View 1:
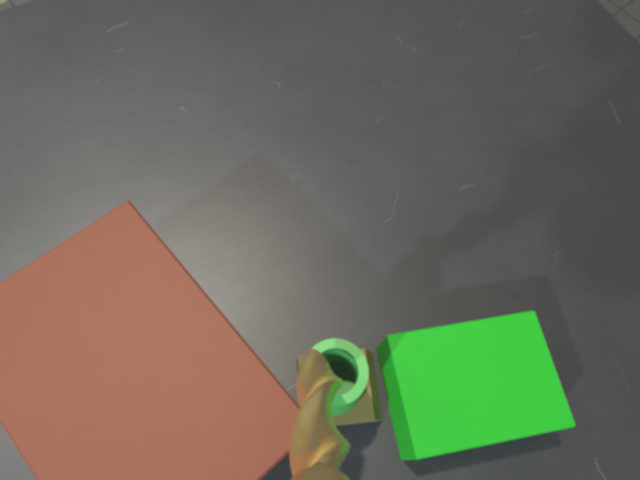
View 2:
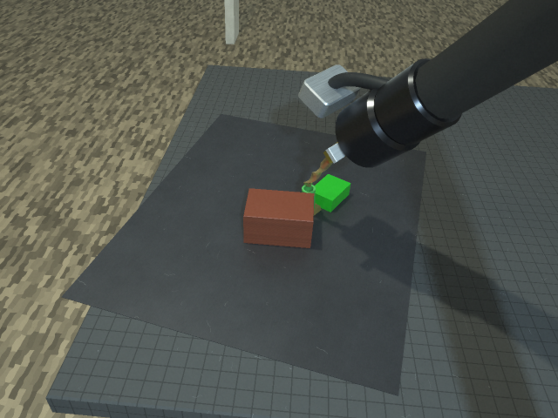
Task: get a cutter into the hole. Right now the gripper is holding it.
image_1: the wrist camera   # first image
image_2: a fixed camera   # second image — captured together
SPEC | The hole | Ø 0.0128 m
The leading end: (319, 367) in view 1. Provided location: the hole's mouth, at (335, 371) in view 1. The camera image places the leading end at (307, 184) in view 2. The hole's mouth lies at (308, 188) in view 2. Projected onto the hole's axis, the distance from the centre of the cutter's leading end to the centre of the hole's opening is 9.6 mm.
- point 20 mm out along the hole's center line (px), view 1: (335, 358)
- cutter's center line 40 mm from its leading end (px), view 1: (319, 452)
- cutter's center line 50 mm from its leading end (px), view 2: (323, 166)
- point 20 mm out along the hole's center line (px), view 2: (308, 176)
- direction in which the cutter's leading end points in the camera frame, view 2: [-0.34, 0.39, 0.85]
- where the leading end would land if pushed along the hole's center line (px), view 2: (306, 189)
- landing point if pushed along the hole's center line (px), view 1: (320, 373)

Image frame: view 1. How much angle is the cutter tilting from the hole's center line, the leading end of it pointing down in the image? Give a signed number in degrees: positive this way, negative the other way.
-31

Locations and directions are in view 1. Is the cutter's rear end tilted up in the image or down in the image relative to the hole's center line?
down

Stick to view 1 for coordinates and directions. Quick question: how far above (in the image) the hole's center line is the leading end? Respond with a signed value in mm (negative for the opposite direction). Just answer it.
-0.5

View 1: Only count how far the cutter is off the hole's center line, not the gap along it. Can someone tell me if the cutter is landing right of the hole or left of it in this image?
It's landing left of it.

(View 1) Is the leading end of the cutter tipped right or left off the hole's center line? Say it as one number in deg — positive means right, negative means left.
-1

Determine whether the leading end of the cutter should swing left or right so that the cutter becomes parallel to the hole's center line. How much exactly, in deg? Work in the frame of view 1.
right, 1°

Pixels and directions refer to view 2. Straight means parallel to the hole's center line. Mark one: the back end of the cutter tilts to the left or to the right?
right
